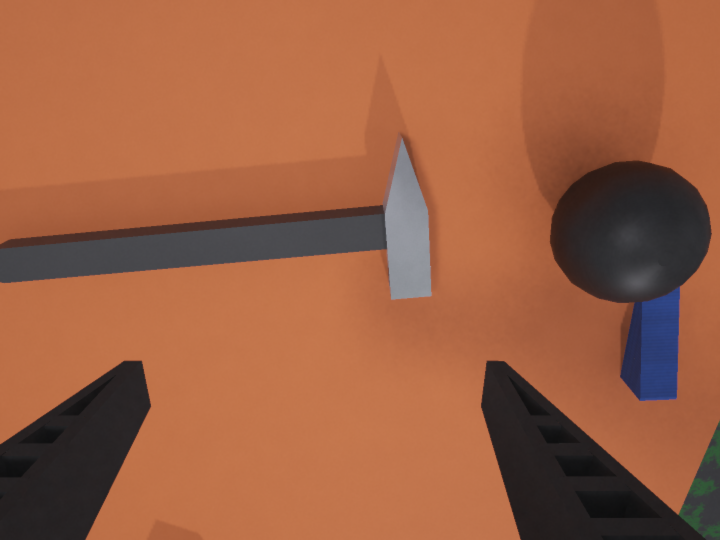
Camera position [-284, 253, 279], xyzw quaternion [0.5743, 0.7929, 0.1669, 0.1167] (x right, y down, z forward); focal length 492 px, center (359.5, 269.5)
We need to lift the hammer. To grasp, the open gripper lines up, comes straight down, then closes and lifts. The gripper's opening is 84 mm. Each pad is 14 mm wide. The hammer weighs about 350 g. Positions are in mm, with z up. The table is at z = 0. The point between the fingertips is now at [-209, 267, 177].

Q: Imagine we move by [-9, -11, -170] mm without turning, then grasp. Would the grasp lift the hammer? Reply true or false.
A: false

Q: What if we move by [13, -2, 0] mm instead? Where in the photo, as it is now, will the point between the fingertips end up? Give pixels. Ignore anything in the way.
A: [295, 421]

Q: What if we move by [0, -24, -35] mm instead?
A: [248, 293]
